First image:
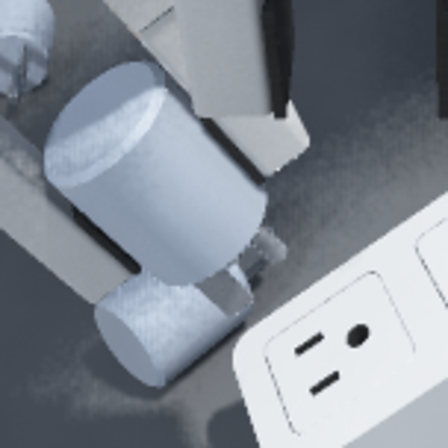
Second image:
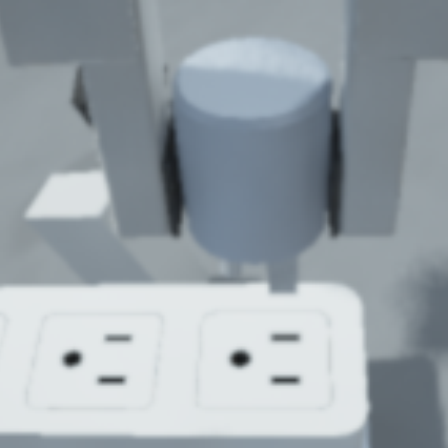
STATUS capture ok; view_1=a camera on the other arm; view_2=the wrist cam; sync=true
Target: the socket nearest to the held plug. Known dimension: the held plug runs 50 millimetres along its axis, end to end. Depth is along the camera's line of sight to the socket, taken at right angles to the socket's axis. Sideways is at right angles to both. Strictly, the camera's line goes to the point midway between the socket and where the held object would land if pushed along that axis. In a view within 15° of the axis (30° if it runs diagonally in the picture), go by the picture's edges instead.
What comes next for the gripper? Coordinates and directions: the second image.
It's lined up and straight, so push it straight in.
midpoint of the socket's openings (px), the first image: [335, 350]
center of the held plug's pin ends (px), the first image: [255, 272]
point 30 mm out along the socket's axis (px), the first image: [259, 275]
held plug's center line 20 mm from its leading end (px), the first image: [196, 215]
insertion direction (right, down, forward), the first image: [0.46, 0.56, 0.69]
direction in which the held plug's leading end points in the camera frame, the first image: [0.46, 0.56, 0.69]
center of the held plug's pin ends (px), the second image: [259, 270]
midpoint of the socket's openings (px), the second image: [264, 358]
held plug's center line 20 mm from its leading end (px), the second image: [256, 201]
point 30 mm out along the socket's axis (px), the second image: [259, 275]
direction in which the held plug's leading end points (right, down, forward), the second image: [-0.01, 0.62, 0.79]
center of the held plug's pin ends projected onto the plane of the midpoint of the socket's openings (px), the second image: [264, 358]
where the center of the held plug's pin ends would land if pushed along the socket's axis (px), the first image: [335, 351]
